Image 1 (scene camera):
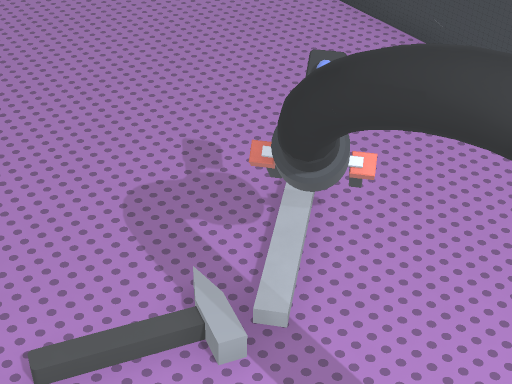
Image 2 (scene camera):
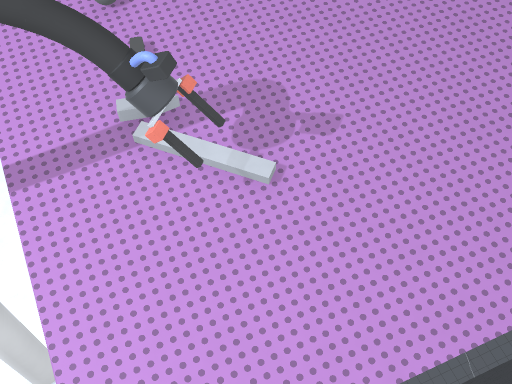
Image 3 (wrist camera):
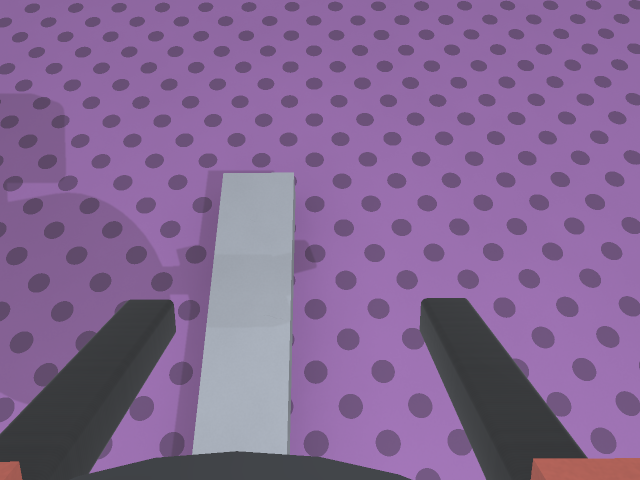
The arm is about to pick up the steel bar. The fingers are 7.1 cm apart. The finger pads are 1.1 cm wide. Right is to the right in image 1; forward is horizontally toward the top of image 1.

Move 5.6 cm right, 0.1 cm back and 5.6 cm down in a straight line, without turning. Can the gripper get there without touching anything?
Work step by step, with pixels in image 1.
Path of the gripper's tip: [315, 177] to [363, 221]
Height above the table: 7.2 cm to 1.6 cm
Nothing is in the way.
Answer: Yes.
